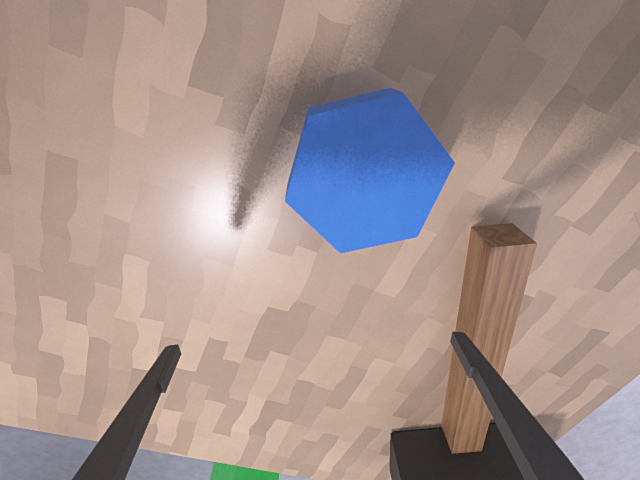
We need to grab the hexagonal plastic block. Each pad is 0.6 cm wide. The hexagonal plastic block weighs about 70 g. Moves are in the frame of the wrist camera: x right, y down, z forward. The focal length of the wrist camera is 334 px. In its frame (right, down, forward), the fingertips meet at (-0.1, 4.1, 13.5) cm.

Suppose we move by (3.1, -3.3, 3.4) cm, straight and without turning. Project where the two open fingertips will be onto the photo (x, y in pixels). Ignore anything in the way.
(271, 260) and (486, 251)

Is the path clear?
No.

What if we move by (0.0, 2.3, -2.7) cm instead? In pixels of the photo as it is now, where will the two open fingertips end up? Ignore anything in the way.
(145, 448) and (482, 430)

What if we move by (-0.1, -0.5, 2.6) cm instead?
(201, 319) and (428, 309)

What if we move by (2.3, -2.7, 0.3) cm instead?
(240, 280) and (503, 269)
